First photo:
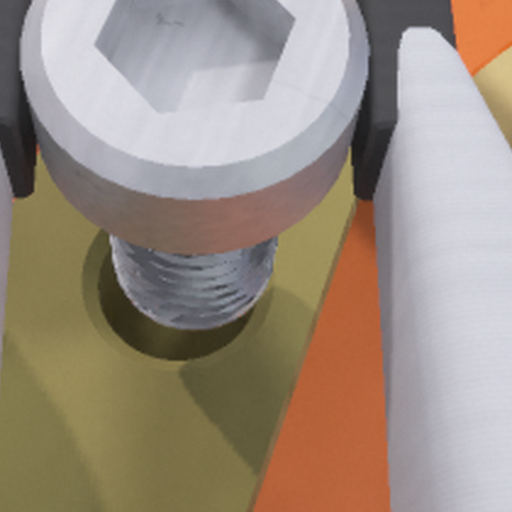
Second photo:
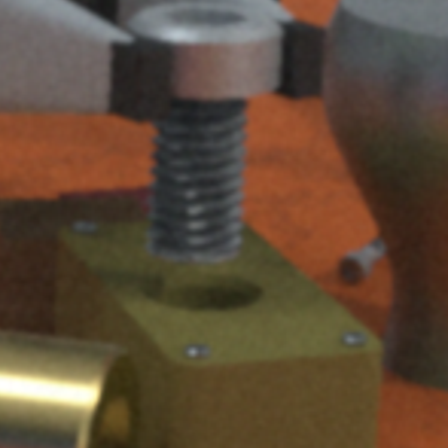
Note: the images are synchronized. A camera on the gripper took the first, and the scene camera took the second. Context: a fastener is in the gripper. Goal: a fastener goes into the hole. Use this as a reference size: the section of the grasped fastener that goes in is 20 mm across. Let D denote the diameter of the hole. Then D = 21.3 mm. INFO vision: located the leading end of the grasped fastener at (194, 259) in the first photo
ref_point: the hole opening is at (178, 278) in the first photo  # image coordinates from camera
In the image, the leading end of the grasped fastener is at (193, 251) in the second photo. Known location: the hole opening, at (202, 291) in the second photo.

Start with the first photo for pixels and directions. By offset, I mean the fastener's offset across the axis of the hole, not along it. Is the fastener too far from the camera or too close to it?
Too close to the camera, by 1.1 mm.

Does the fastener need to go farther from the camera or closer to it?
Farther from the camera, by 1.1 mm.

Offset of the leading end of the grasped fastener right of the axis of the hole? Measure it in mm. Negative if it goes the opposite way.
2.0

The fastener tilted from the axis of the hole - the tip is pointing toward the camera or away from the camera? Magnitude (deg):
0°
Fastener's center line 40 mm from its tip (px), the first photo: (195, 86)
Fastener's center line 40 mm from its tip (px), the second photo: (203, 59)
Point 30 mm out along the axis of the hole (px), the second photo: (210, 148)
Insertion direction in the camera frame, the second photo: [-0.06, 0.99, 0.10]
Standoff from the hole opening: 8.5 mm
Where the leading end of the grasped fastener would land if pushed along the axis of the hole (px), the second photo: (191, 291)
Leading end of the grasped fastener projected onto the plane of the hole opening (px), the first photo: (193, 286)

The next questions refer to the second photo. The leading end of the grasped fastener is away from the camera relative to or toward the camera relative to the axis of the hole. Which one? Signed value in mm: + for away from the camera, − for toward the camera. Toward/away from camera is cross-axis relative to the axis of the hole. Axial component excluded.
-0.4
